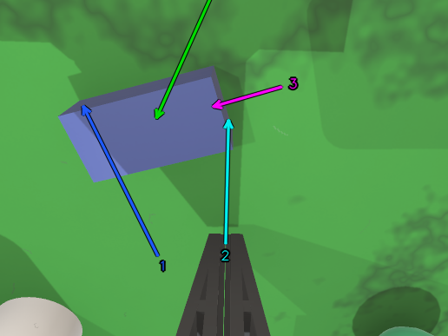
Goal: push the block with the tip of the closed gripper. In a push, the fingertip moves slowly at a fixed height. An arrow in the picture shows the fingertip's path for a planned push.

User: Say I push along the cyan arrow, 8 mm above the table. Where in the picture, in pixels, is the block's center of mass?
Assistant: [153, 124]

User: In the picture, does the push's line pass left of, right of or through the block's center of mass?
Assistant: Right of it

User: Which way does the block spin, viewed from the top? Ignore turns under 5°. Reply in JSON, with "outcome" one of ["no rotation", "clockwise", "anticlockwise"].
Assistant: {"outcome": "anticlockwise"}
